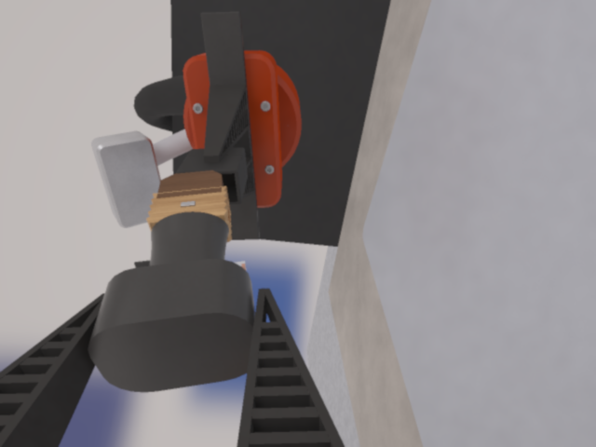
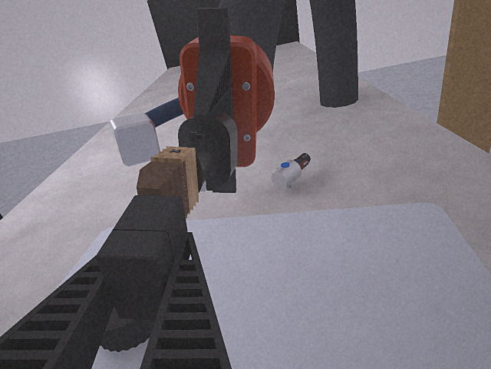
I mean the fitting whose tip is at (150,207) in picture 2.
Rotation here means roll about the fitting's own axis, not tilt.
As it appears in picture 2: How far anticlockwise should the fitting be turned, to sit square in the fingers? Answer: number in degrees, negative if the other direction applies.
-1
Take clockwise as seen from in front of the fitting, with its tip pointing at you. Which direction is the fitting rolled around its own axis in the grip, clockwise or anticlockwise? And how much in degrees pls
anticlockwise, 1°
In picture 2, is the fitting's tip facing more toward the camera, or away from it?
toward
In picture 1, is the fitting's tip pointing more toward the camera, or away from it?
away
